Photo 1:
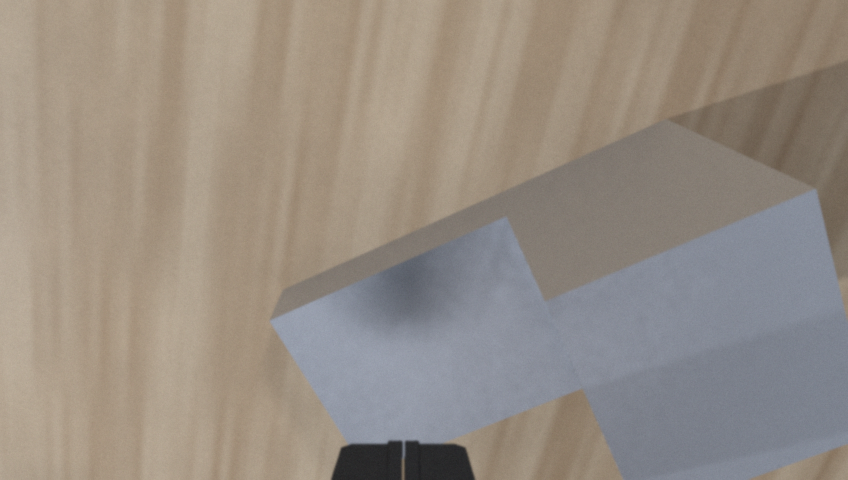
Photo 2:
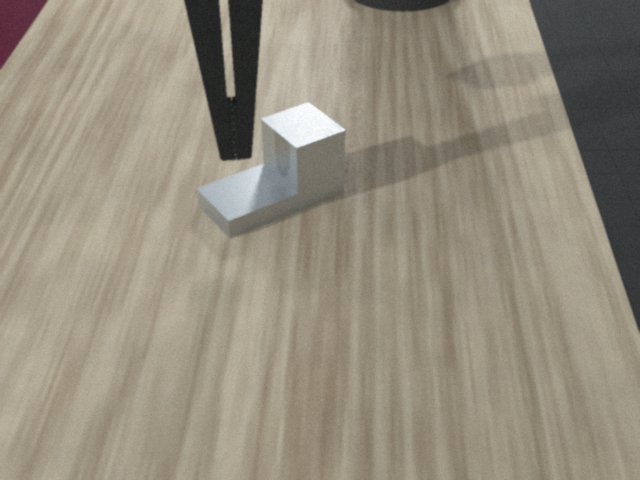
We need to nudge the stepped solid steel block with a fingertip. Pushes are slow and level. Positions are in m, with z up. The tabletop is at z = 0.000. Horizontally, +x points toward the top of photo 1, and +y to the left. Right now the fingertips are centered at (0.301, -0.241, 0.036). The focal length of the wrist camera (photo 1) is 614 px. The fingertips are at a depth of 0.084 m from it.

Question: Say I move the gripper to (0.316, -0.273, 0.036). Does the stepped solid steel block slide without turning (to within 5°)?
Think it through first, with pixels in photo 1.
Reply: The push goes from (403, 464) to (649, 369).
In photo 1, it goes mostly right.
The center of mass is at (582, 308). Projected to the push's height, it's at (621, 379).
The push's line passes through the center of mass.
Pushing right, through the center of mass, slides it with almost no turn.
Answer: Yes
